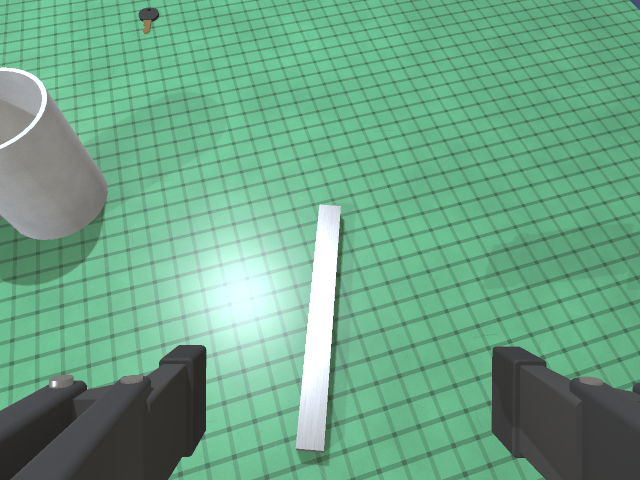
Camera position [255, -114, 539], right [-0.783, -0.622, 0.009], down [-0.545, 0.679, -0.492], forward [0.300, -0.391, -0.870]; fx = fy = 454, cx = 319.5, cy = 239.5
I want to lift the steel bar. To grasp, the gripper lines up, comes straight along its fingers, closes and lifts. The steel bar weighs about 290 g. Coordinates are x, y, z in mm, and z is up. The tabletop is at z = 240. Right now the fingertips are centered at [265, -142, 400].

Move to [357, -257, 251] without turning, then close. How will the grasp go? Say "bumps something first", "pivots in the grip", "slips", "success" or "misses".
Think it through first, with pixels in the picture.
Open fingertips: [272, 225] and [386, 226]
Their height above the table: 11 mm
Way in: clear.
The fingers overlap it by 9 mm from their tips.
Width at the pads: 17 mm
Once gripped, the pads press on it head-on.
Weight: about 290 g
Center of mass: [321, 314]
The pads can hold that.
Answer: success

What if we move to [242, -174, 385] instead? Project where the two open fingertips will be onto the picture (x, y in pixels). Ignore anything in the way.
[331, 364] and [580, 365]

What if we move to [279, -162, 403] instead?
[218, 305] and [484, 307]

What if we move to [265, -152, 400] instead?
[231, 361] and [507, 362]

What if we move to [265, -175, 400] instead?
[280, 306] and [539, 307]

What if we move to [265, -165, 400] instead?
[258, 330] and [525, 331]

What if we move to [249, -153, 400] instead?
[271, 393] and [556, 394]

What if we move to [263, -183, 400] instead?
[300, 290] and [554, 292]

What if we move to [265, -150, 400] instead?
[225, 367] and [504, 368]
